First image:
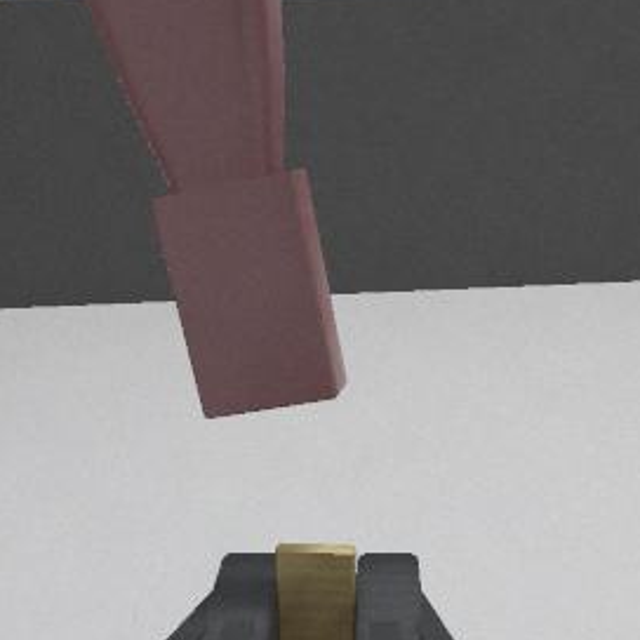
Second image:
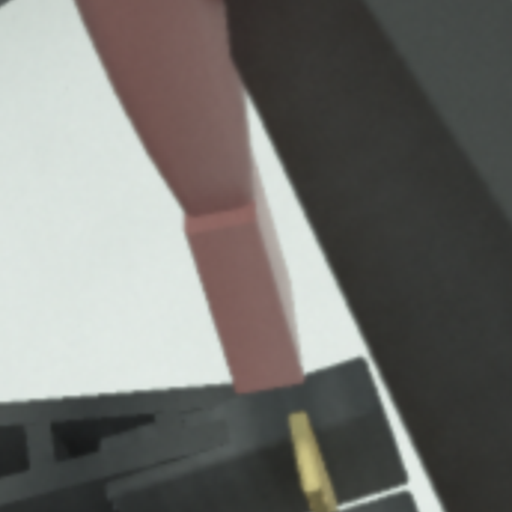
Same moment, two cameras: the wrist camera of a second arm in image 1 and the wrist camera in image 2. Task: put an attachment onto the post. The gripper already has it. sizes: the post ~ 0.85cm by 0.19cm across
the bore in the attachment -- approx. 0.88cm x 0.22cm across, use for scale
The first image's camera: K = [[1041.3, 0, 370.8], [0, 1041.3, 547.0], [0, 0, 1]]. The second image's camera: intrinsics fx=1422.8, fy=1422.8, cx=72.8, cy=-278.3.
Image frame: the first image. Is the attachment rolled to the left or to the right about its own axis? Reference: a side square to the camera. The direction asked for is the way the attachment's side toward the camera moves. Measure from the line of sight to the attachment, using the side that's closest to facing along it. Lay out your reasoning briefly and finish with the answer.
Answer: Across its leading end, its midline runs from (212, 412) to (343, 391)
Square to the camera, that would run from (210, 415) to (344, 387)
So it's rolled about 15° to the left
Answer: left

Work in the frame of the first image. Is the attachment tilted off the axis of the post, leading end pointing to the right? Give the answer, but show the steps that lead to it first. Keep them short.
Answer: Leading end at (277, 401)
30 mm back along its center line: (205, 76)
If it were straight, that would be at (267, 69)
The difference has a component of 62.6 px to the left
At about 11.29 px/mm, that's 62.6 / 11.29 = 5.5 mm
Its rear end leans asin(5.5 / 30) = 11° that way, so its leading end points to the right
Answer: yes

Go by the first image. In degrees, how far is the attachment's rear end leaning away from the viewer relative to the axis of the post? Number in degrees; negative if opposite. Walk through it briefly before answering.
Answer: If it were straight, the attachment would be seen about 77° from end-on
It's seen about 79° from end-on
Its rear end leans 79 - 77 = 2° away from the viewer, so its leading end points toward the viewer
Answer: 2

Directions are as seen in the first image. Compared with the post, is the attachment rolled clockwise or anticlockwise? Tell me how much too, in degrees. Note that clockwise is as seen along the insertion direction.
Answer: clockwise, 3 degrees
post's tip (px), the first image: (315, 545)
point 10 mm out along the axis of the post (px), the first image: (313, 453)
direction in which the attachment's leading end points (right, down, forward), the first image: [0.18, 0.92, 0.34]
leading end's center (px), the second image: (264, 335)
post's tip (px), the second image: (303, 447)
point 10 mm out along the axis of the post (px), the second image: (285, 396)
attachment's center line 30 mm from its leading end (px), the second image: (193, 101)
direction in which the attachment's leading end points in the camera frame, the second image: [0.27, 0.89, 0.37]
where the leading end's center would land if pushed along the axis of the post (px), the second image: (293, 417)
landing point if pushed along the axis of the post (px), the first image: (281, 545)
